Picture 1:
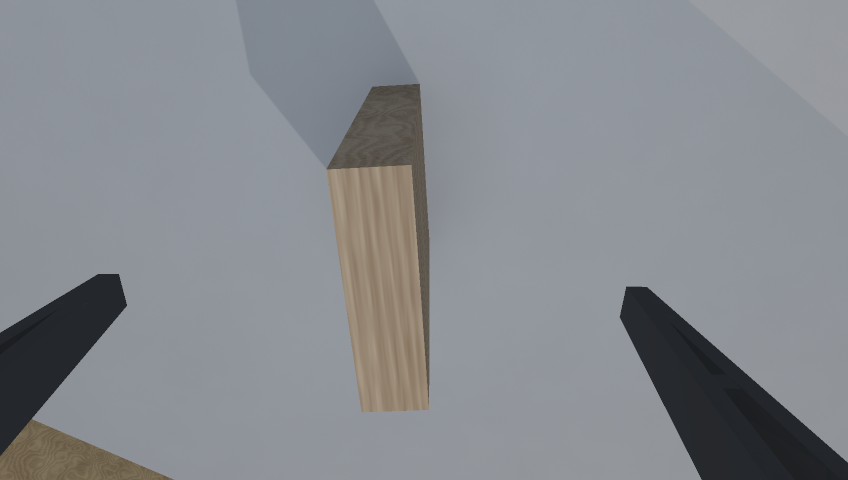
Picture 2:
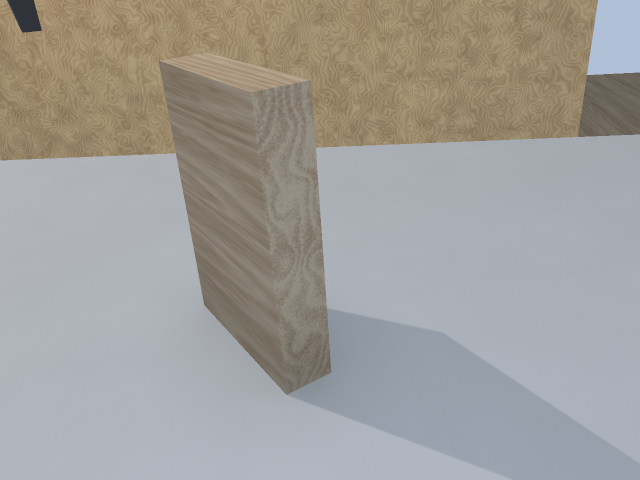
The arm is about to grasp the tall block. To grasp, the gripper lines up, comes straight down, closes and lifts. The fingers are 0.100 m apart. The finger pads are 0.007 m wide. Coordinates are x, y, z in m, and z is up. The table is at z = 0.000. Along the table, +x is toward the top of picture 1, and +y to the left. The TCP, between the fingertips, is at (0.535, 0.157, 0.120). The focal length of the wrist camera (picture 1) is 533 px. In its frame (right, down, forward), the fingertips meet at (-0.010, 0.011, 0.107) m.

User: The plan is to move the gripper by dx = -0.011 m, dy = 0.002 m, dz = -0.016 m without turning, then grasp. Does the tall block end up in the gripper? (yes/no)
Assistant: no
